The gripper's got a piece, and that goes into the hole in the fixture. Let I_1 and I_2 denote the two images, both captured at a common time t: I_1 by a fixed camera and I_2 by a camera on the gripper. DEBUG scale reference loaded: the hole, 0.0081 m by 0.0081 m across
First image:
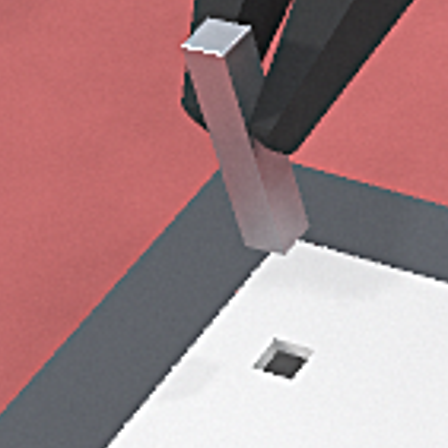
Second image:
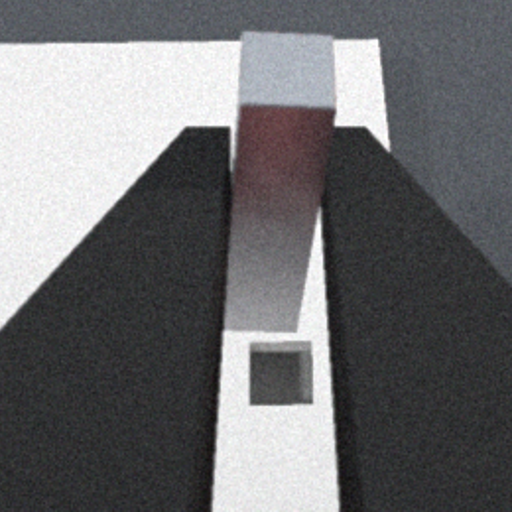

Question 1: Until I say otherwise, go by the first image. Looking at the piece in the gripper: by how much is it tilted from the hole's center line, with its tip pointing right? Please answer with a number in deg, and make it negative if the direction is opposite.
+3

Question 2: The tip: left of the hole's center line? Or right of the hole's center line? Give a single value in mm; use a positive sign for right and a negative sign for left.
+4

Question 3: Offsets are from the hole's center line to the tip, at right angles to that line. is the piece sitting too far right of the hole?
yes

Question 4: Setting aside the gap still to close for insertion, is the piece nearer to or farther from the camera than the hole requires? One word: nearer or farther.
farther

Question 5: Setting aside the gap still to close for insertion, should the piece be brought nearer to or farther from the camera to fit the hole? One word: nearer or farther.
nearer

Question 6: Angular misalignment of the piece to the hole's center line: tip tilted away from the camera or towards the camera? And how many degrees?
towards, 2°

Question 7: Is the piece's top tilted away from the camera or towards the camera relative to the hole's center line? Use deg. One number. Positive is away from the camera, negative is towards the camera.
+2
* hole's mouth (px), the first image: [283, 358]
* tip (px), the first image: [277, 237]
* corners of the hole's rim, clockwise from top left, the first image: [275, 337], [315, 350], [291, 380], [251, 367]
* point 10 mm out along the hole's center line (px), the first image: [273, 316]
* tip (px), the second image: [260, 298]
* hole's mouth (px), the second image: [281, 372]
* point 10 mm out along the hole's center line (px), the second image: [281, 337]
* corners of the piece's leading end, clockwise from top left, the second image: [225, 263], [295, 265], [296, 334], [222, 331]
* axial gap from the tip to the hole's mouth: 26 mm
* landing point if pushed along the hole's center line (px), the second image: [262, 397]
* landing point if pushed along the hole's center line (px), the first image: [304, 351]
